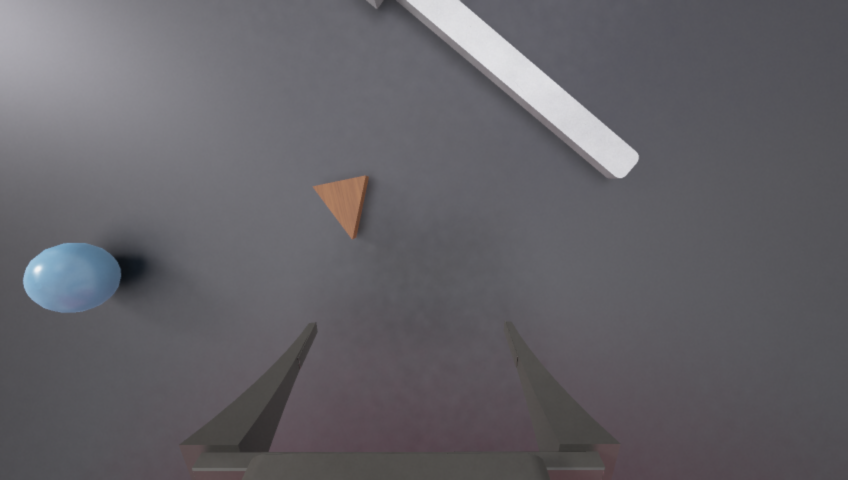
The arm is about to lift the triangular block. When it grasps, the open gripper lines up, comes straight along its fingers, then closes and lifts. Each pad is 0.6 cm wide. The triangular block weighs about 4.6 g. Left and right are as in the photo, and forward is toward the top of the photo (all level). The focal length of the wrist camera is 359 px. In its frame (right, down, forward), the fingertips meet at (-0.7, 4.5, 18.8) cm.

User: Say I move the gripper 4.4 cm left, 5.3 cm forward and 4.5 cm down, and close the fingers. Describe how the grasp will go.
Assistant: It's held firmly, and lifts cleanly.

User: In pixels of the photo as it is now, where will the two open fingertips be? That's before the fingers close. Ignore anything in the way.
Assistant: (267, 220) and (421, 219)

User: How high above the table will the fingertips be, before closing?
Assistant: 0.7 cm
